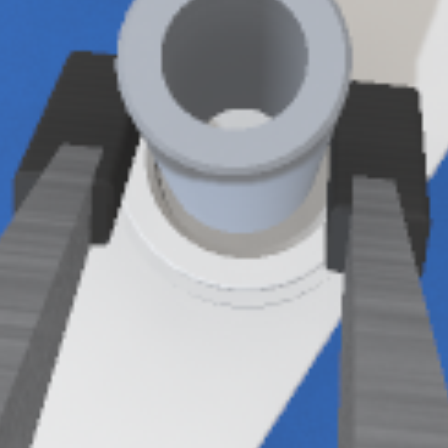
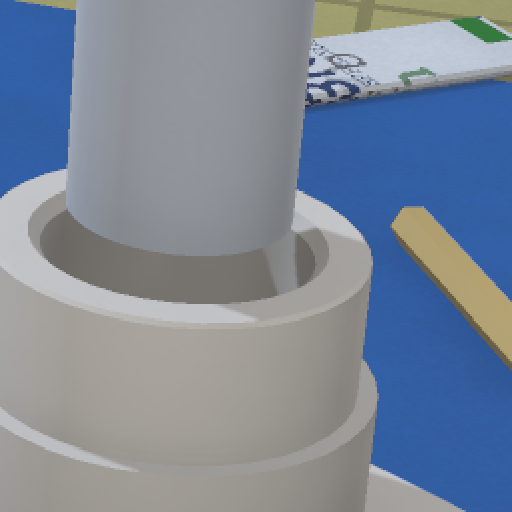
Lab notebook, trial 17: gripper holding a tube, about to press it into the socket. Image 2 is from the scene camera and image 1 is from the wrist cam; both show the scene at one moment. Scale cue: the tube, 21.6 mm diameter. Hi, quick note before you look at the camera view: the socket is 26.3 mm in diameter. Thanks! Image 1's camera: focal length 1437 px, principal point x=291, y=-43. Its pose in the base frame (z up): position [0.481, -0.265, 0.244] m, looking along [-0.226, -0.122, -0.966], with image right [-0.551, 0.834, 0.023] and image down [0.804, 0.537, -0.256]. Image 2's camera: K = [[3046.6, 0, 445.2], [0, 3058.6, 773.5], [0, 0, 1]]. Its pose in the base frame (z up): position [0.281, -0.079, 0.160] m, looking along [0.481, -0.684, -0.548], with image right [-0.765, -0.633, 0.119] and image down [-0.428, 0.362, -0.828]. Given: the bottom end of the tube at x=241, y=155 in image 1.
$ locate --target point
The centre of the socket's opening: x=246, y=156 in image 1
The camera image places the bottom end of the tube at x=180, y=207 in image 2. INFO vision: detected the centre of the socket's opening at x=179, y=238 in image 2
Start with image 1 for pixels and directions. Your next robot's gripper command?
It's lined up and straight, so push it straight in.
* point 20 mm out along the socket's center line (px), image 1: x=245, y=137
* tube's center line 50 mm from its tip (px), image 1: x=237, y=97
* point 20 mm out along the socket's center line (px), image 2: x=195, y=35
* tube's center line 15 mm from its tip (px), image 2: x=192, y=55
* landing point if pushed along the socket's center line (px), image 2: x=177, y=235
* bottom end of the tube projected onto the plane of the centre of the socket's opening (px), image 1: x=241, y=158

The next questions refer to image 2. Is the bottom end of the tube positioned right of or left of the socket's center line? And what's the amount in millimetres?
left, 0.2 mm
